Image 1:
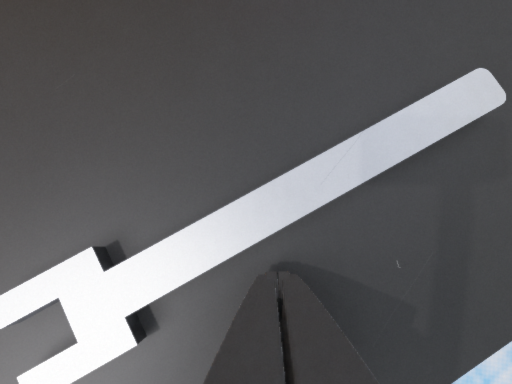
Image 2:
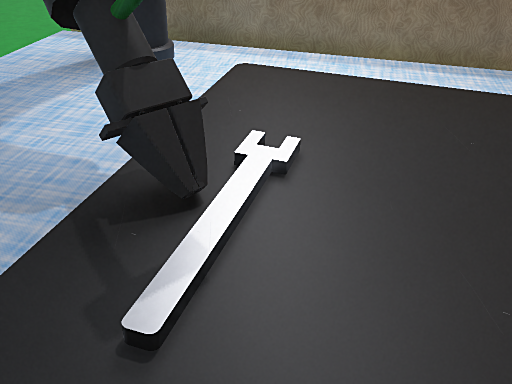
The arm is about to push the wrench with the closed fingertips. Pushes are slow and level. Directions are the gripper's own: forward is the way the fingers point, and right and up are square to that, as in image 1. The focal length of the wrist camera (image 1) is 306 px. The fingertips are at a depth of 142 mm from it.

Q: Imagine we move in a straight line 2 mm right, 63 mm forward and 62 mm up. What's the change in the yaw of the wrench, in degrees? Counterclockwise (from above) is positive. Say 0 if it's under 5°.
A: 15

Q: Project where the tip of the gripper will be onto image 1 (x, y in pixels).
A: (275, 105)

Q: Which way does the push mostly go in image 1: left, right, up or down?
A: up

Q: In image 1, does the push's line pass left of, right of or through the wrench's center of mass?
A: Right of it

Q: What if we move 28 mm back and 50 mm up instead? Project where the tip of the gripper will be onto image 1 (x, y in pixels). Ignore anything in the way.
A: (288, 252)

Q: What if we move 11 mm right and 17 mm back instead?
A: (305, 316)

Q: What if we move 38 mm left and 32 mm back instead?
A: (183, 355)
